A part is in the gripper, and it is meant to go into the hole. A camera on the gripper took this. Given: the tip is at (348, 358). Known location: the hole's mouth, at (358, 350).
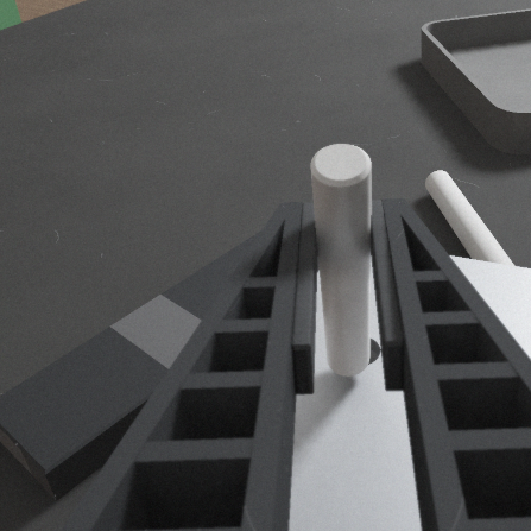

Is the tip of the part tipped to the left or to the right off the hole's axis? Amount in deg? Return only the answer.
1° left
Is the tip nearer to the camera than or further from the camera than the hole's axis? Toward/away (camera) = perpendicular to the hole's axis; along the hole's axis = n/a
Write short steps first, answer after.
Tip at (348, 358), hole at (358, 350)
Gap along the axis ≈ 2.7 mm
Pushed straight in, it lands at (348, 367)
Its miss has a component of 16.0 px nearer to the camera
Scale that way ≈ 3.22 px/mm
Offset = 16.0 / 3.22 = 5.0 mm
Answer: Nearer
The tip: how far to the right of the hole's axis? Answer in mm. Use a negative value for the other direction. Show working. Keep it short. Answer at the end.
Tip at (348, 358), hole at (358, 350)
Gap along the axis ≈ 2.7 mm
Pushed straight in, it lands at (348, 367)
Its miss has a component of 10.8 px to the left
Scale that way ≈ 4.5 px/mm
Offset = 10.8 / 4.5 = 2.4 mm
Answer: -2.4
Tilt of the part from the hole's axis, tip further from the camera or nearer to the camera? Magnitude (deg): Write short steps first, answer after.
Tip at (348, 358)
50 mm back along its center line: (342, 205)
If it were straight, that would be at (334, 155)
The difference has a component of 40.2 px nearer to the camera
At about 2.94 px/mm, that's 40.2 / 2.94 = 13.7 mm
Its rear end leans asin(13.7 / 50) = 16° that way, so its tip points further from the camera
Answer: 16° further
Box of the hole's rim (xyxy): [336, 335, 380, 366]
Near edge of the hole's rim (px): (359, 366)
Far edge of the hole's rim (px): (357, 335)
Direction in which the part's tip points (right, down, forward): [0.03, 0.65, 0.76]
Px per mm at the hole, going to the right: 4.4
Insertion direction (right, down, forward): [0.06, 0.83, 0.55]
